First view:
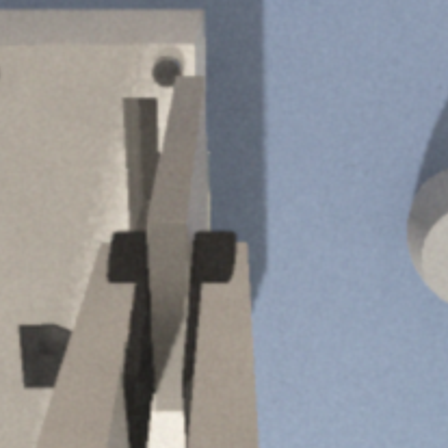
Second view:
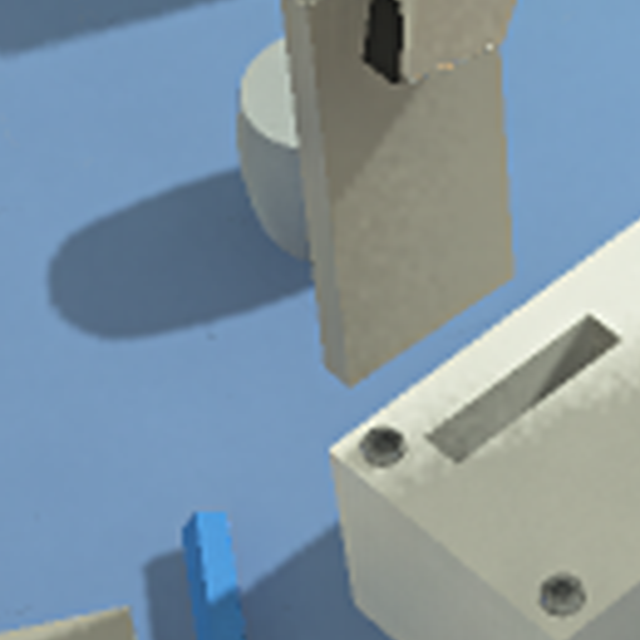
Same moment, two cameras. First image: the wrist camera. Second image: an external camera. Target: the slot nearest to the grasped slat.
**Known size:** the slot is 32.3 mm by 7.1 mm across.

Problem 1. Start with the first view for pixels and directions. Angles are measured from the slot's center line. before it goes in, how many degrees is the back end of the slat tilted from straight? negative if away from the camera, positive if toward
-2°
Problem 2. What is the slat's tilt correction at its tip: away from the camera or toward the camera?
The tip needs 2° away from the camera.
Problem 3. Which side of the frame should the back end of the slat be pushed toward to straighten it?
Left
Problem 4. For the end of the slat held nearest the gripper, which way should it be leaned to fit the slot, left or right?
left
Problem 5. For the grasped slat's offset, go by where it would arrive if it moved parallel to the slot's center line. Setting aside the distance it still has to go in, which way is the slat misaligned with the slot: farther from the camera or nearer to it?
Nearer
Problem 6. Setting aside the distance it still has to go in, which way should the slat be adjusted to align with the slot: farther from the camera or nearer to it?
Farther
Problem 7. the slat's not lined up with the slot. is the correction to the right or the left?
to the left
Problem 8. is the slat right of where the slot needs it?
yes
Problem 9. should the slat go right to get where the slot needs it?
no
